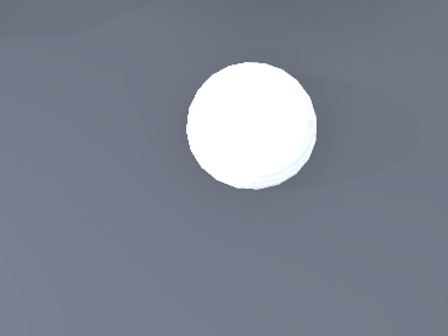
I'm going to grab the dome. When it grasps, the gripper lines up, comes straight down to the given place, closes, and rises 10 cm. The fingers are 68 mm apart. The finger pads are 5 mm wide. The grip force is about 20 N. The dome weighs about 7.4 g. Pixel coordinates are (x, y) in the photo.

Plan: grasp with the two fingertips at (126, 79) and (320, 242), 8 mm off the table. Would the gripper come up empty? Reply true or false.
true
